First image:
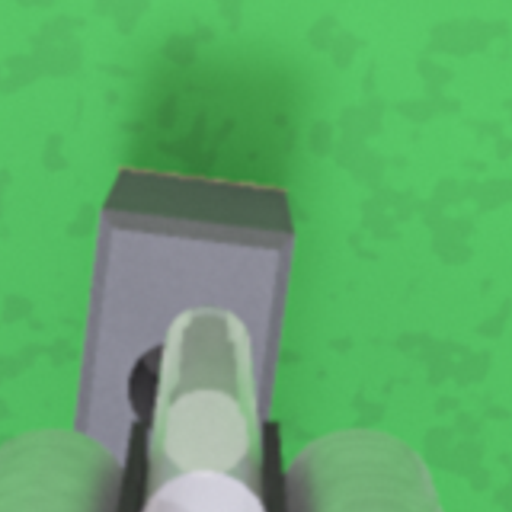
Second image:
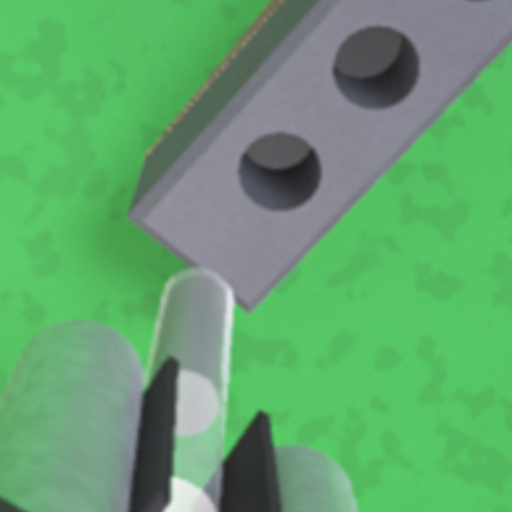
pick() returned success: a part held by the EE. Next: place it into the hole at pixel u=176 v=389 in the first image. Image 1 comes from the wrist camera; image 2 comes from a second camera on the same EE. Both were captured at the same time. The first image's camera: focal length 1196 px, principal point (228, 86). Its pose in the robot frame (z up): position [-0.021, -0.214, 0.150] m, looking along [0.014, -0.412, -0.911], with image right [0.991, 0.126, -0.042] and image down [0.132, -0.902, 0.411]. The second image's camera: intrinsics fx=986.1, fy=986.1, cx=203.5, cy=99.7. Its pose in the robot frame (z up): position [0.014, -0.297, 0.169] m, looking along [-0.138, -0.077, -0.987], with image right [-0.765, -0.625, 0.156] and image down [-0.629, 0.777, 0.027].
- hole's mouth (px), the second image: (279, 172)
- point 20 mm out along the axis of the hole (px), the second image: (284, 228)
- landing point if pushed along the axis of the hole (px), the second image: (206, 227)
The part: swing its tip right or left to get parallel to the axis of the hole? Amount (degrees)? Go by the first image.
right, 0.6 degrees
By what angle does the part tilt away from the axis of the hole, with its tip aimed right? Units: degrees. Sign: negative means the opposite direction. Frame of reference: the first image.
-0.6
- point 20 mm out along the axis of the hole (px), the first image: (167, 458)
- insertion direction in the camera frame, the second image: [0.05, -0.27, 0.96]
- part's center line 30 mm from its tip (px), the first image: (205, 468)
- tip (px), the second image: (198, 297)
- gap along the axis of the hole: 0.022 m
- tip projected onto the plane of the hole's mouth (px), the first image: (210, 286)
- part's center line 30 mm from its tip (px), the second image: (176, 445)
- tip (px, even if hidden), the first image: (207, 344)
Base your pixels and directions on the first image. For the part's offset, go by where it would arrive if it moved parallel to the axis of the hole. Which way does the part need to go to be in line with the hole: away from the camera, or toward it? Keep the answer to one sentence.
It needs to go away from the camera.
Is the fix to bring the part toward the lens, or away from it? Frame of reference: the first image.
Away from the lens, 13 mm.
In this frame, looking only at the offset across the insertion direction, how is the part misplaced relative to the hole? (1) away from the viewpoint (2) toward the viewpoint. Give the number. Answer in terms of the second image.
1
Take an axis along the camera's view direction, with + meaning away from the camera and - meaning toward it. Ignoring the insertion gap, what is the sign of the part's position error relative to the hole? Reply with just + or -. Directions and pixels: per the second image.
+
